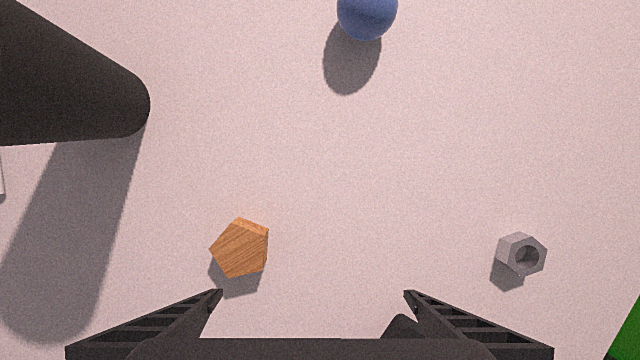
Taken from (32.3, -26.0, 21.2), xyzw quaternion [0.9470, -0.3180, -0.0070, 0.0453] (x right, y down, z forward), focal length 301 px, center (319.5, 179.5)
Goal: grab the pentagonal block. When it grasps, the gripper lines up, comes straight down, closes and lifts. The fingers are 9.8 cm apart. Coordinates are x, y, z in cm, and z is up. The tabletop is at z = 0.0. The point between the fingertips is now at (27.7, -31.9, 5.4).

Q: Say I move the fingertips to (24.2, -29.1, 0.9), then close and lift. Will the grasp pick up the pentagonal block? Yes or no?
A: Yes
